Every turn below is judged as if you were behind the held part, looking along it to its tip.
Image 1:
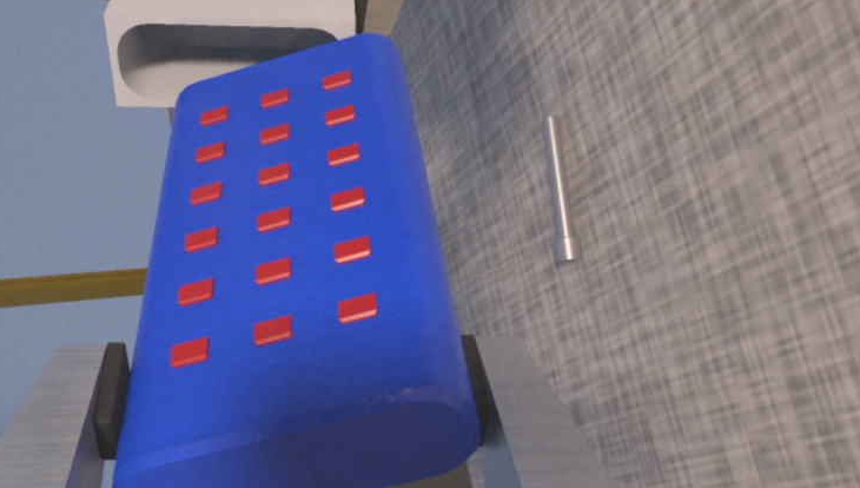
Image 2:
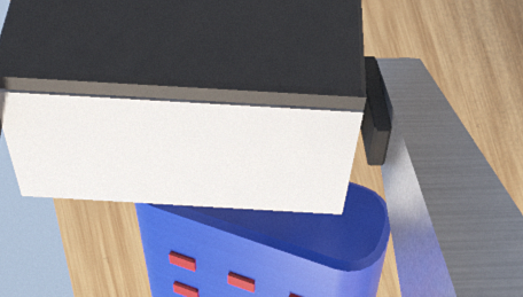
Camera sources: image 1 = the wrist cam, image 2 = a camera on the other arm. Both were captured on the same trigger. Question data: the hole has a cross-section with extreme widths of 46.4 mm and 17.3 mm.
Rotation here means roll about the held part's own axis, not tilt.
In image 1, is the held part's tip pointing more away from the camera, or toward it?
Away
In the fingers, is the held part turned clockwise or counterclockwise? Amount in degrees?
Counterclockwise, 18.3 degrees
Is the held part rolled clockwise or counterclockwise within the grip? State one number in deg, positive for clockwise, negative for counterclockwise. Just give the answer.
-18.3
